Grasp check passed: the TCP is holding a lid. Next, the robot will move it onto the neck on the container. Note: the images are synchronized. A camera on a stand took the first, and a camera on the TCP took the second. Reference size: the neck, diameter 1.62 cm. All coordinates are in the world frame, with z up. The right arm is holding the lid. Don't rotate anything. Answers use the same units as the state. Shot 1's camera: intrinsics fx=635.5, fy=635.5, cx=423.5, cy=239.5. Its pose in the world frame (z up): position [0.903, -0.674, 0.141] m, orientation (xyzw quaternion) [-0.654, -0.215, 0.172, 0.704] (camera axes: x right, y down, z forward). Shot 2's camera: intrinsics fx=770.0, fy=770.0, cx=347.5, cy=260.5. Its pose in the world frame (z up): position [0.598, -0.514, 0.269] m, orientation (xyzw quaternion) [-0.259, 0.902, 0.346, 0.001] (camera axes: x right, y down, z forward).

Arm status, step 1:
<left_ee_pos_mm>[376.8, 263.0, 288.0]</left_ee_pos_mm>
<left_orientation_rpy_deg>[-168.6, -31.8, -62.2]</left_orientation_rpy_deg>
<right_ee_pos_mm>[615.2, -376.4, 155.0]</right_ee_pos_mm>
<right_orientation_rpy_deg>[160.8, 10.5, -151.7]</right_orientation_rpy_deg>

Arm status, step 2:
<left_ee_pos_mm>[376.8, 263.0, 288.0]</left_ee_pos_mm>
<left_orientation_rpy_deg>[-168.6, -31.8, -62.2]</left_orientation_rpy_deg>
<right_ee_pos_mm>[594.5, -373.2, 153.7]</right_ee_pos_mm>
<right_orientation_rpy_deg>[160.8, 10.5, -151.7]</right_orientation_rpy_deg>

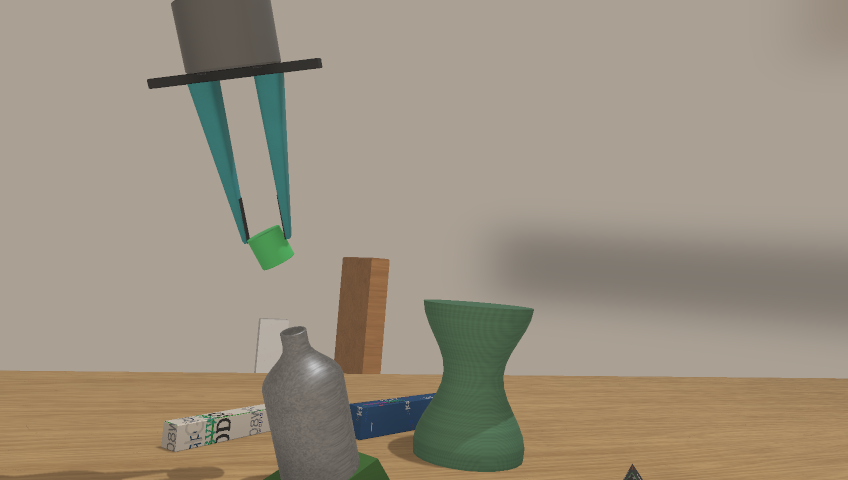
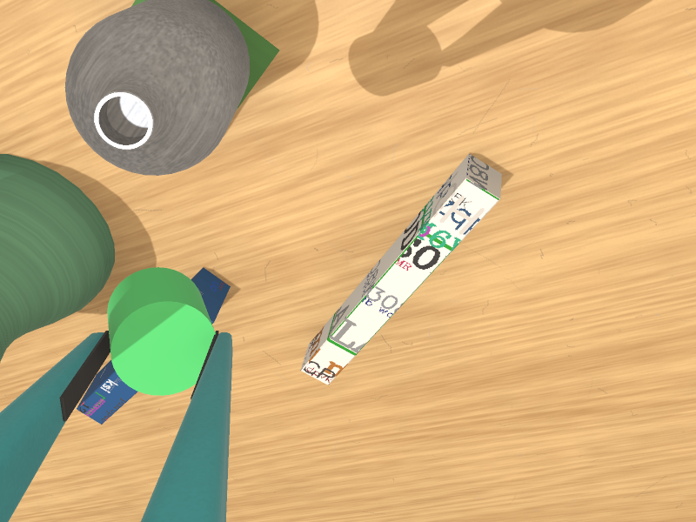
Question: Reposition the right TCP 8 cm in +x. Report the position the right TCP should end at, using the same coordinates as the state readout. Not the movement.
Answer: [674.5, -373.2, 153.7]
